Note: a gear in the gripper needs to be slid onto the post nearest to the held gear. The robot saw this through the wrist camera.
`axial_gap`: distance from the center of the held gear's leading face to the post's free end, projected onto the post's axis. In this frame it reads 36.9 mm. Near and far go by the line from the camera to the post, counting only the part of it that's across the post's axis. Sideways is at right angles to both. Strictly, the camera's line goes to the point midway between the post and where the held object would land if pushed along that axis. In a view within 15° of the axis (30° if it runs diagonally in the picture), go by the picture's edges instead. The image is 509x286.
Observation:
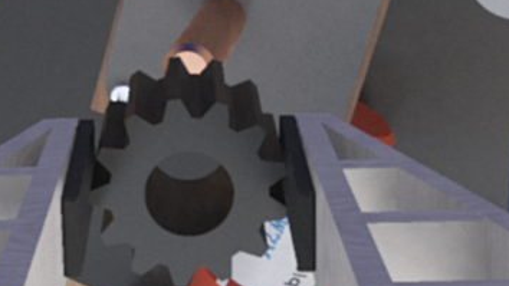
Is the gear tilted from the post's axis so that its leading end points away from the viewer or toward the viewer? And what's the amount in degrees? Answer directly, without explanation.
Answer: away, 5.3 deg

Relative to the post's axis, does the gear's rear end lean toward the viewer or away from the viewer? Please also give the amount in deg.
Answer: toward, 5.3 deg

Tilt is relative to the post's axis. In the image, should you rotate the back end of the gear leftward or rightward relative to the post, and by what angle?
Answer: Leftward, 8.8°

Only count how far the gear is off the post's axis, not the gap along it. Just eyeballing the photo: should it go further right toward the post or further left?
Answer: It should go further left.

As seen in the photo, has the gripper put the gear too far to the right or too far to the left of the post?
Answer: It has put it too far to the right.

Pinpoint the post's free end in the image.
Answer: (188, 71)

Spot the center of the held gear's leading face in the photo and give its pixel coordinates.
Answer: (188, 141)

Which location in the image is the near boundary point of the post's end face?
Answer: (197, 54)

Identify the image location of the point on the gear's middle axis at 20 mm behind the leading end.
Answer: (189, 190)

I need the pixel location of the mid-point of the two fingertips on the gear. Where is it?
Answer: (187, 150)

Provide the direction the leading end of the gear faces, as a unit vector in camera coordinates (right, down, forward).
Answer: [-0.01, -0.23, 0.97]

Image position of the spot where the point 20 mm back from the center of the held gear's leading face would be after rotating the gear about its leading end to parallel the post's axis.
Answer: (161, 190)

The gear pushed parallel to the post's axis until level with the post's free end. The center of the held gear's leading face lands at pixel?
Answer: (225, 73)

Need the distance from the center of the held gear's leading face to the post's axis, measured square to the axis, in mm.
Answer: 6 mm
